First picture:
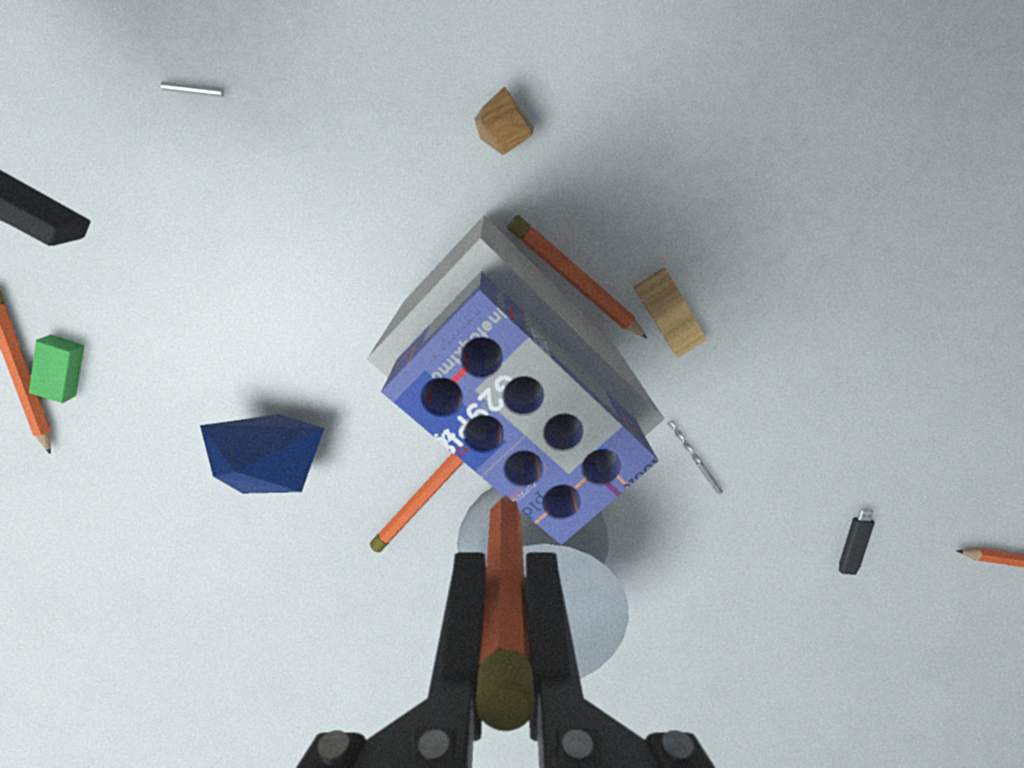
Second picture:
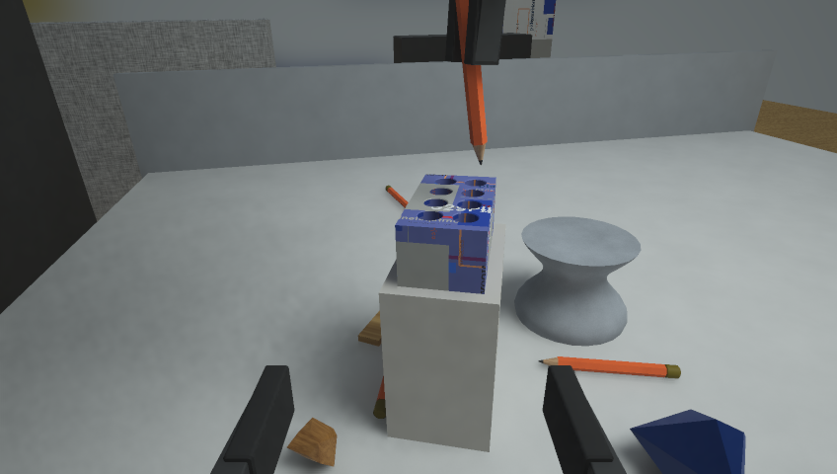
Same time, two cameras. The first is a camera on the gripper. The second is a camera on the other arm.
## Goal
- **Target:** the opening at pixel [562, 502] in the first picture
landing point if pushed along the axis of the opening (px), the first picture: (504, 468)
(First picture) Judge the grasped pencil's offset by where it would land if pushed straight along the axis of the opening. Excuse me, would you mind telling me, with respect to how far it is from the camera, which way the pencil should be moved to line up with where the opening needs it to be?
Farther from the camera
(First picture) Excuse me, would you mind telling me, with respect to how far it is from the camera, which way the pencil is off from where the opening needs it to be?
Too near the camera
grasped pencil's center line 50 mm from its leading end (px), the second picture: (472, 76)
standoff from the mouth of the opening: 19.0 mm
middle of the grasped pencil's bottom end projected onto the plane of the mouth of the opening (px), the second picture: (479, 196)
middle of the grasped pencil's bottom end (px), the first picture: (505, 496)
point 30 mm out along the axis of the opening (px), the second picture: (477, 135)
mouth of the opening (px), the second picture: (475, 182)
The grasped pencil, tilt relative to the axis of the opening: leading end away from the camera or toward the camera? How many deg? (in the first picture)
away, 11°
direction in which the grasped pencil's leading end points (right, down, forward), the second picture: [0.16, 0.84, 0.52]
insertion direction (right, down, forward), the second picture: [0.02, 0.90, 0.43]
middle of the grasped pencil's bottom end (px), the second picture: (480, 164)
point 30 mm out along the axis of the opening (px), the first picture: (572, 552)
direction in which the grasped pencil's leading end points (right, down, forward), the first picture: [0.00, -0.16, 0.99]
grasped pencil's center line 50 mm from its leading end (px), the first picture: (505, 569)
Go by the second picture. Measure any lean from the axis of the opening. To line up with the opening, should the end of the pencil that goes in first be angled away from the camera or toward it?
toward
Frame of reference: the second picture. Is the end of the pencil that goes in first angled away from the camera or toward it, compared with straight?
away
